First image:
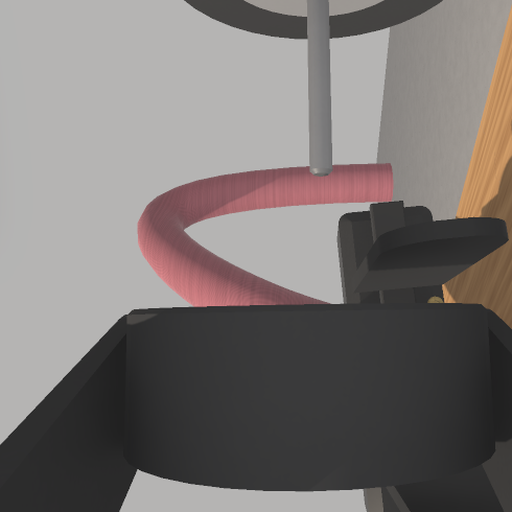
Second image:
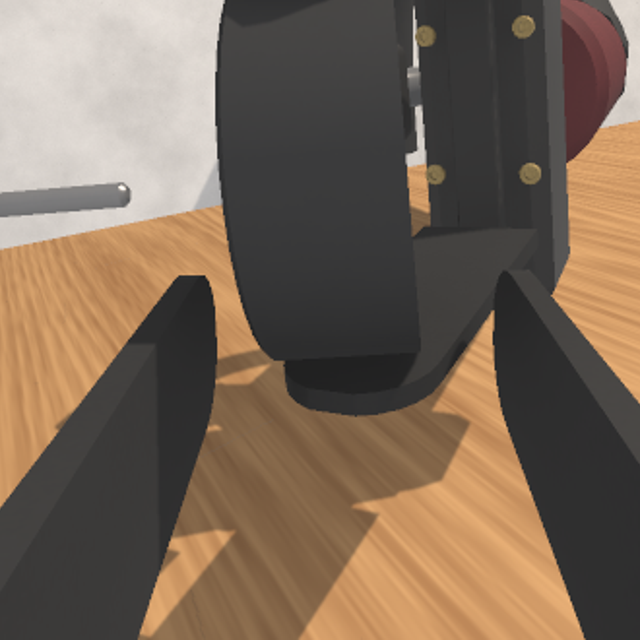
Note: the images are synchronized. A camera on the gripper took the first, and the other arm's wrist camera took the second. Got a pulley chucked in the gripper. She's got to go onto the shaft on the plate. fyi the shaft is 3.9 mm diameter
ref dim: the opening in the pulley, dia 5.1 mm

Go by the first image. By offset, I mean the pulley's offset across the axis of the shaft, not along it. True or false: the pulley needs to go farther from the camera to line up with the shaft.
False
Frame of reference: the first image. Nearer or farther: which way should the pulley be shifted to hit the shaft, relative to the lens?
Nearer
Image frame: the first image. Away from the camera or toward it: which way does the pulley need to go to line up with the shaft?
toward
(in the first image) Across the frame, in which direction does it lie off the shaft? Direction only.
left
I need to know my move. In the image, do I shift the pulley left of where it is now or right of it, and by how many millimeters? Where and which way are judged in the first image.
Right of it, 2.8 mm
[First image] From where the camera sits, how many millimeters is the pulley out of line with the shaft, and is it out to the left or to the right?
2.8 mm, to the left
